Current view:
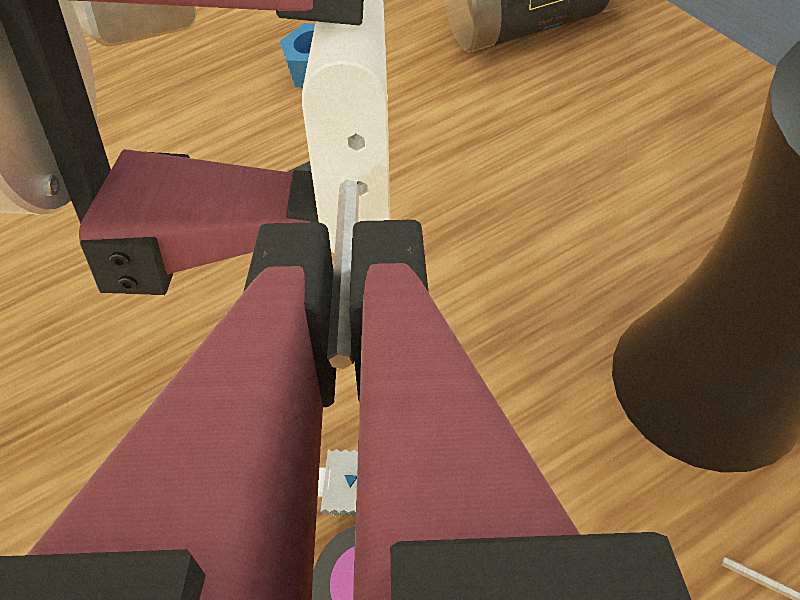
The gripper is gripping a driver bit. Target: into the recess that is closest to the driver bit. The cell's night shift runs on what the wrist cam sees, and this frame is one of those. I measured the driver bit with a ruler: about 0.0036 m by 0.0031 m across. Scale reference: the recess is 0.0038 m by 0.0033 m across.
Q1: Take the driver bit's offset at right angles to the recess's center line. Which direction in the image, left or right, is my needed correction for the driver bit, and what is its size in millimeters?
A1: Right, 0.9 mm

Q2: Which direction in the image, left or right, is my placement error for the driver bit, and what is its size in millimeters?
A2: Left, 0.9 mm

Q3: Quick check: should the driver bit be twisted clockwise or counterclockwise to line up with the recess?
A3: clockwise

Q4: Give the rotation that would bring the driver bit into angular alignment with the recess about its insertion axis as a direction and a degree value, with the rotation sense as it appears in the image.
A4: clockwise 11 deg
